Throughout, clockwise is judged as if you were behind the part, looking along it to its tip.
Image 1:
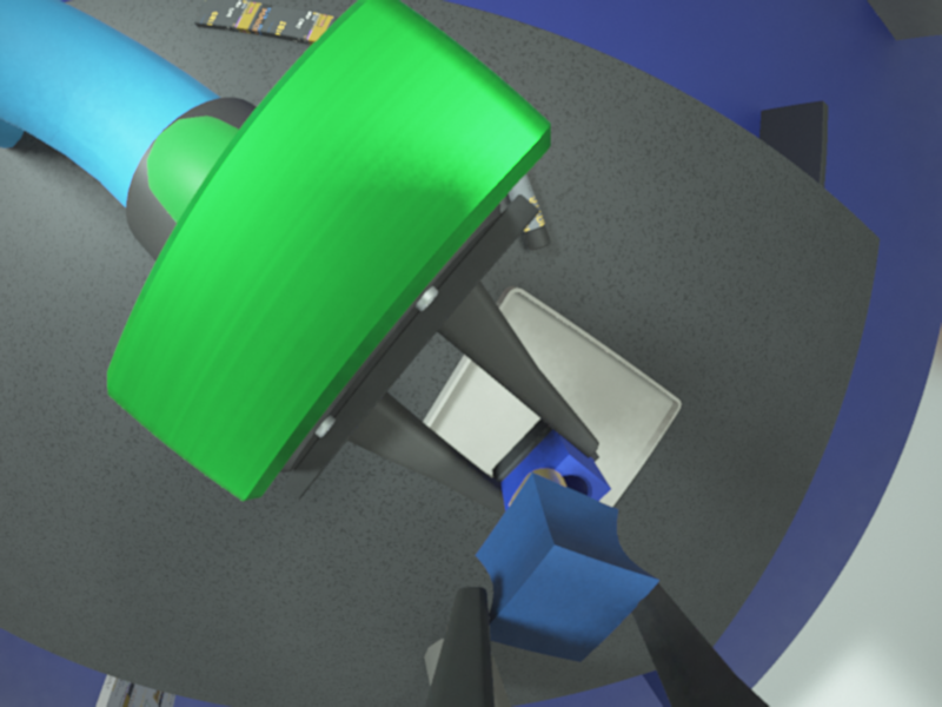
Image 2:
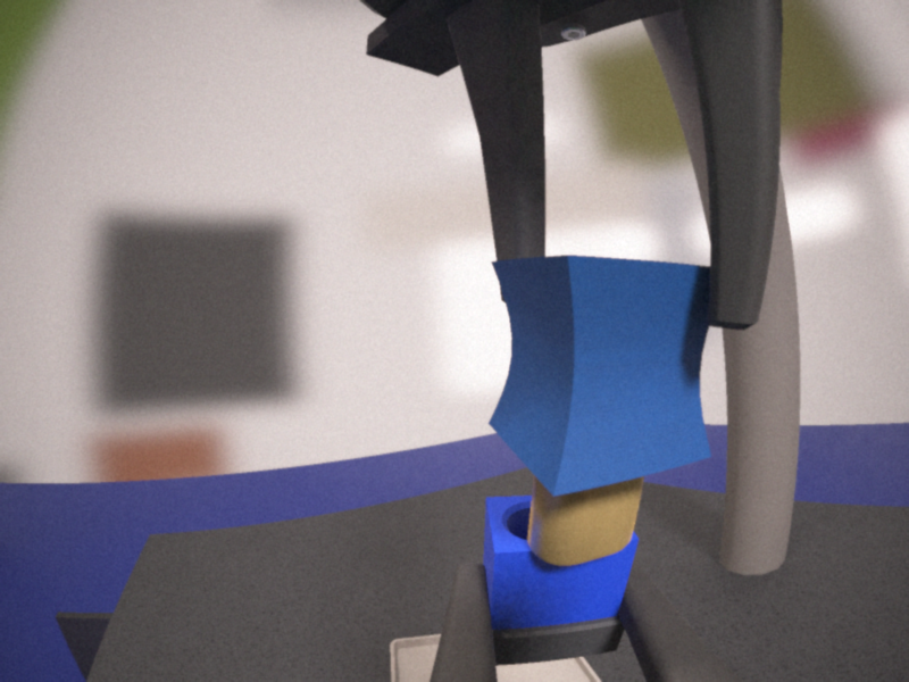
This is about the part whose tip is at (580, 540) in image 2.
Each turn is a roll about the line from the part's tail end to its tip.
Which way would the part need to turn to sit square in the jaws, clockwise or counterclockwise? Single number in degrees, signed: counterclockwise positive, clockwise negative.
27
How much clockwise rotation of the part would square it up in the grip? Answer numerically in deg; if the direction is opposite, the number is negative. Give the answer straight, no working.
-27
